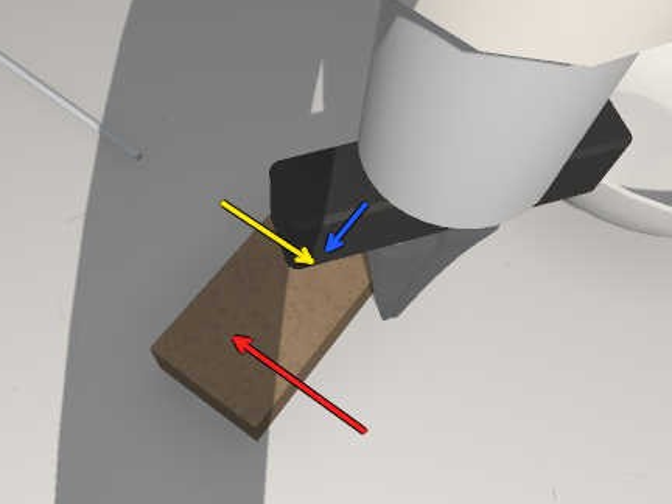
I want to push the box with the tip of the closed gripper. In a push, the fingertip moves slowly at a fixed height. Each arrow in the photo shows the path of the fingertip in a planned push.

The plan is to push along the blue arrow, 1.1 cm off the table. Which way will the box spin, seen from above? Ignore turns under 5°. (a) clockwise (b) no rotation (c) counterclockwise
b
